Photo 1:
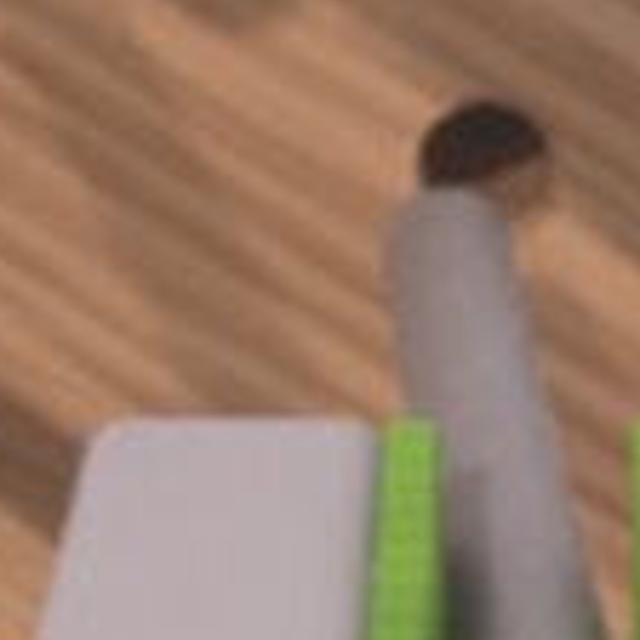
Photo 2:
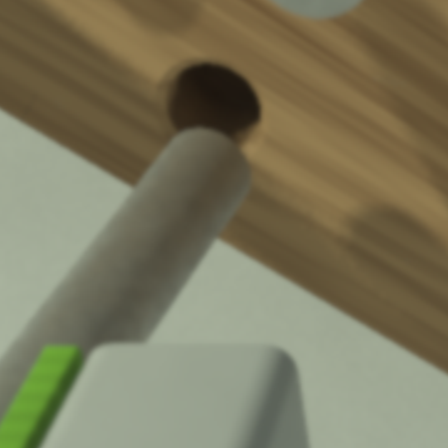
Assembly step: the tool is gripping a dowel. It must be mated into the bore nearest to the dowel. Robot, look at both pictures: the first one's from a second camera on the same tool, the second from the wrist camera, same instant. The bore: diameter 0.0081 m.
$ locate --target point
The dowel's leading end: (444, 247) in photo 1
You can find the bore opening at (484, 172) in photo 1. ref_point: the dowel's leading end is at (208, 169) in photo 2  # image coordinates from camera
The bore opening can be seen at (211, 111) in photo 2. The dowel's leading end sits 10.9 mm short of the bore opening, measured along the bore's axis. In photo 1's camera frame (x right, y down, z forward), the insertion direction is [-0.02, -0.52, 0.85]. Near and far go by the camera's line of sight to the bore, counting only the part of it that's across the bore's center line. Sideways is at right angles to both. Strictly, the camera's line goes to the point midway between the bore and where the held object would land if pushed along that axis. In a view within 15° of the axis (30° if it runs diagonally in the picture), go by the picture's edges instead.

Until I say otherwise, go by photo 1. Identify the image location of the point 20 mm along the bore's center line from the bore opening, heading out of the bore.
(480, 331)

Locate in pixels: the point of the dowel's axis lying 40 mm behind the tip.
(519, 615)

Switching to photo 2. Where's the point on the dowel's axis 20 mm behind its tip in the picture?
(117, 294)

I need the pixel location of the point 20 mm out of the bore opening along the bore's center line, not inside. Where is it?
(152, 212)

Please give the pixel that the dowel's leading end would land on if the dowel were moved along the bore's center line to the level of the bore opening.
(237, 117)

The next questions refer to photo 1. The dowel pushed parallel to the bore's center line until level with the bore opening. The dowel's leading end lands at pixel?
(448, 165)

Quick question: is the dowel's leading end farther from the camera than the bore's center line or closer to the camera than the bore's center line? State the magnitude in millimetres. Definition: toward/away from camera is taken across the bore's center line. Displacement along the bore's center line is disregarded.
closer, 0.4 mm

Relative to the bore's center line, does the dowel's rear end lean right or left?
right

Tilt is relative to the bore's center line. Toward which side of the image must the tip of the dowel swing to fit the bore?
Right

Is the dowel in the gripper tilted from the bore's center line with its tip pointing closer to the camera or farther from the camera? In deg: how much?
farther, 3 degrees

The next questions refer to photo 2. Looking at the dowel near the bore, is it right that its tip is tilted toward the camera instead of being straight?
Yes

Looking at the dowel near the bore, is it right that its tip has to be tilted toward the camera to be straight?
No
